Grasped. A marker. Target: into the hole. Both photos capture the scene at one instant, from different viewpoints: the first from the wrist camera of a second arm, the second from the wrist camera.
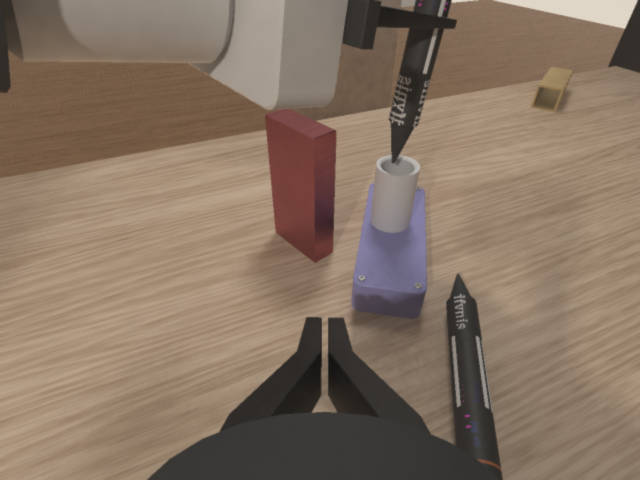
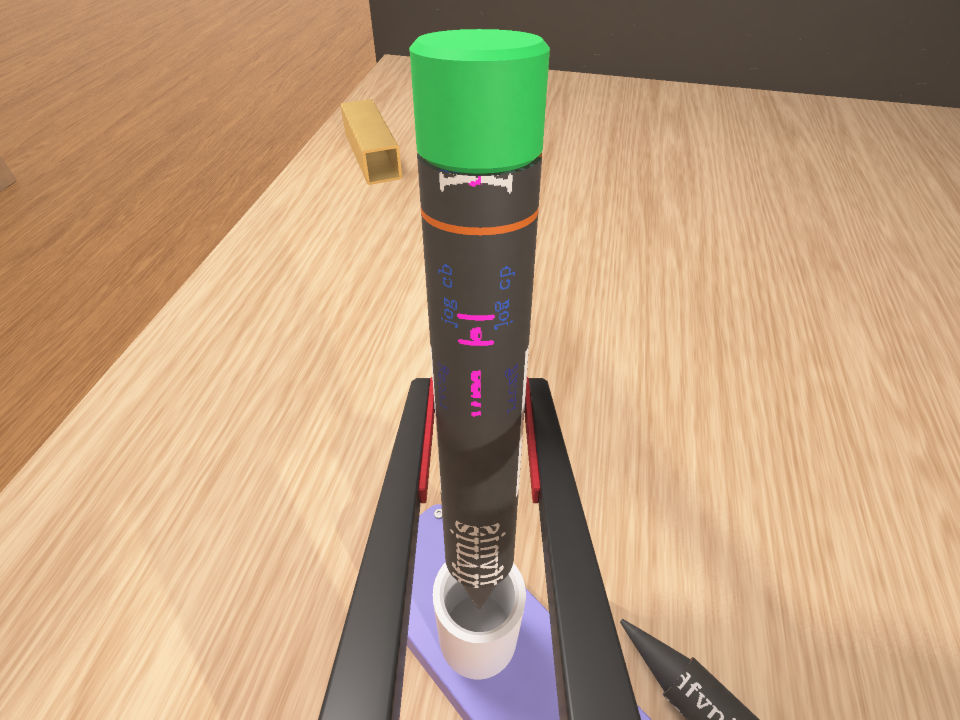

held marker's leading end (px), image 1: x=393, y=163
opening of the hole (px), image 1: x=398, y=165
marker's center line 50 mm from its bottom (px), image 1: x=413, y=82
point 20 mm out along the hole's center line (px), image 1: x=402, y=136
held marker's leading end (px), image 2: x=479, y=606
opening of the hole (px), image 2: x=479, y=592
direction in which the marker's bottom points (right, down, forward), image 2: [0.00, 0.78, 0.62]
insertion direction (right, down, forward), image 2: [-0.01, 0.66, 0.75]
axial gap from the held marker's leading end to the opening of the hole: 3.3 mm
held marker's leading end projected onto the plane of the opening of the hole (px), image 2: x=479, y=610
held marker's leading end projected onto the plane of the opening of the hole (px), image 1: x=392, y=167
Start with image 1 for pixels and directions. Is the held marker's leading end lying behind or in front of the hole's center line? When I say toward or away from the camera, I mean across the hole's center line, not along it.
in front
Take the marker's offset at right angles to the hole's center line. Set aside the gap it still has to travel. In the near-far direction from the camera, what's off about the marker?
It's too near the camera.
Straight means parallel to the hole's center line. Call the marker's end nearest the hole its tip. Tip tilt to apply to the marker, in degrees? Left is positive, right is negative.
-6°
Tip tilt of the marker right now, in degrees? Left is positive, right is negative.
+6°
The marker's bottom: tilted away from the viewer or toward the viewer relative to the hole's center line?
toward
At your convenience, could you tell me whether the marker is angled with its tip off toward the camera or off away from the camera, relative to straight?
Toward
